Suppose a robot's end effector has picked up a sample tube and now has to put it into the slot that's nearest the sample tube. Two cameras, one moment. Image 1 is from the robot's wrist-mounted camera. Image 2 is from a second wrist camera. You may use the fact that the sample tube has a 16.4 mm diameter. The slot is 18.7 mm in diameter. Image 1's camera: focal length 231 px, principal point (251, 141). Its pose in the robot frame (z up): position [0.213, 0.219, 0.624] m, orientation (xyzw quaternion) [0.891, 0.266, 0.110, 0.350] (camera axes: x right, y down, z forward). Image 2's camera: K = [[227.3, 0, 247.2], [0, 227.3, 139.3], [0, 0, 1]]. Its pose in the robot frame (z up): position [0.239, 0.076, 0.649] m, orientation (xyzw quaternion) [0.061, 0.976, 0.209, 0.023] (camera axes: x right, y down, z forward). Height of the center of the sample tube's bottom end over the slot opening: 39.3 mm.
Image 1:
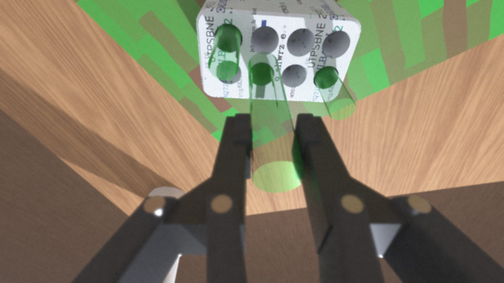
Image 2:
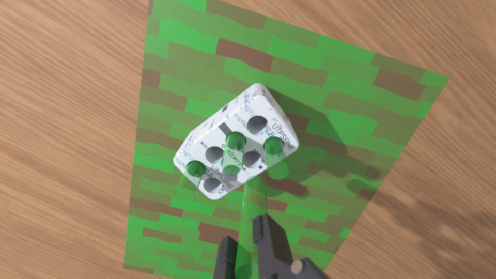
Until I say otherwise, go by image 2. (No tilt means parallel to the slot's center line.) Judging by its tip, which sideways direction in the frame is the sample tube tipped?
Right
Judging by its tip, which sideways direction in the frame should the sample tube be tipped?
Left
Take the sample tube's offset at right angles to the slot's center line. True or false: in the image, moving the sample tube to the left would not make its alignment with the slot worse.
True
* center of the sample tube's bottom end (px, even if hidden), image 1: (263, 65)
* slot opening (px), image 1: (264, 40)
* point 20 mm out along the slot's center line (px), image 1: (266, 53)
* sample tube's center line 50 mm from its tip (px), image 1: (271, 127)
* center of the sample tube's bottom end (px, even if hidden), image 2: (255, 183)
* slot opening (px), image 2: (252, 160)
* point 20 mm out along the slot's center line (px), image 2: (252, 171)
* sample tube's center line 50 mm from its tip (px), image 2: (253, 235)
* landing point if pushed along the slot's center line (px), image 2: (255, 158)
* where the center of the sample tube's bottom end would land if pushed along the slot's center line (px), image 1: (260, 39)
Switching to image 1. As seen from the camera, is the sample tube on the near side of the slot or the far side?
near
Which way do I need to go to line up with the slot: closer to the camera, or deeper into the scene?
Deeper into the scene.
